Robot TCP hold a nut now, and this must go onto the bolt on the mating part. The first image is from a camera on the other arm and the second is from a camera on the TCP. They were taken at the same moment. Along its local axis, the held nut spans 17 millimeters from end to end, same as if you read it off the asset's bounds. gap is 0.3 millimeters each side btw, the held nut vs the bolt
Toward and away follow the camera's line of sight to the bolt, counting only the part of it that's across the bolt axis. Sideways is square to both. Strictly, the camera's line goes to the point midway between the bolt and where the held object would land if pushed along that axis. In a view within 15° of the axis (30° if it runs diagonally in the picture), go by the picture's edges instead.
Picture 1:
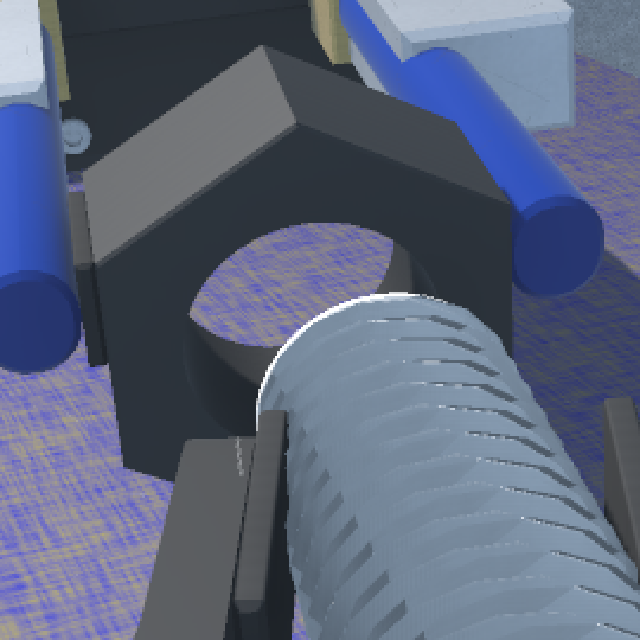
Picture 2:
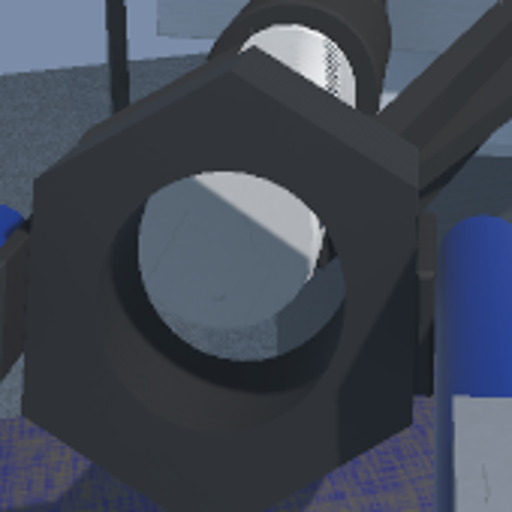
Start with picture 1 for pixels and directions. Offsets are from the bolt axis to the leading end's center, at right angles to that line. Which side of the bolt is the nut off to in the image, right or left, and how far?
Left, 3.0 mm

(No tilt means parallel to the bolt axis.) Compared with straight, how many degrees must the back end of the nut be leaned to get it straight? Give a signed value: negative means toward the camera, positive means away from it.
+3°

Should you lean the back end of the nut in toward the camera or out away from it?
away

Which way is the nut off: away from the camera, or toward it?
toward

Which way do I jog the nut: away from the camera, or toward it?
away
